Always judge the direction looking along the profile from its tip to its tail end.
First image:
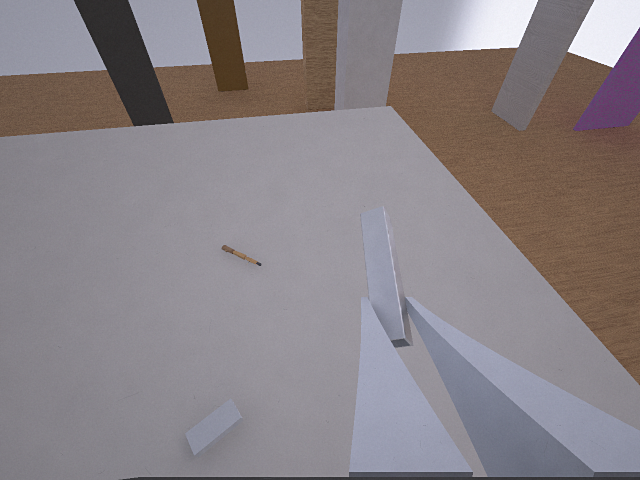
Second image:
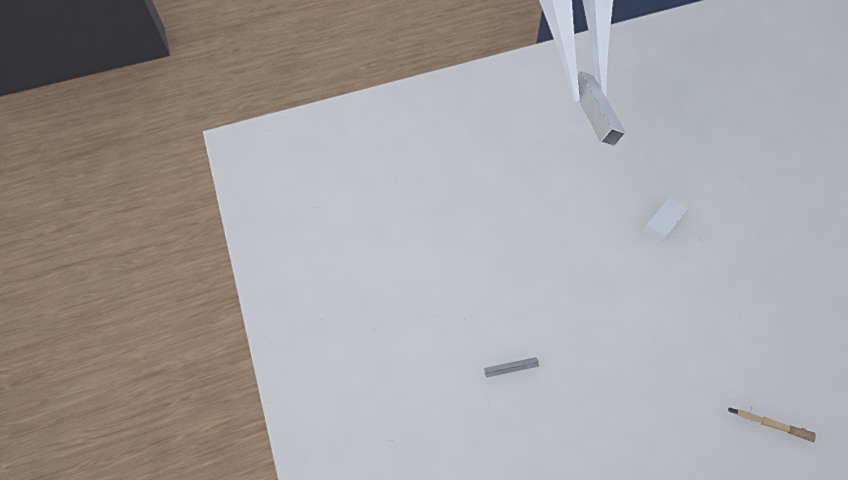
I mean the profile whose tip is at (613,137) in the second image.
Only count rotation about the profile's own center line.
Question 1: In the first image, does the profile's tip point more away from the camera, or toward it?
Away
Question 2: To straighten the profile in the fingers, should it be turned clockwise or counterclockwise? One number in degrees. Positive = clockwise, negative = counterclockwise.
-28
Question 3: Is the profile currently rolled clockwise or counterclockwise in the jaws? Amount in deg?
Clockwise, 28°
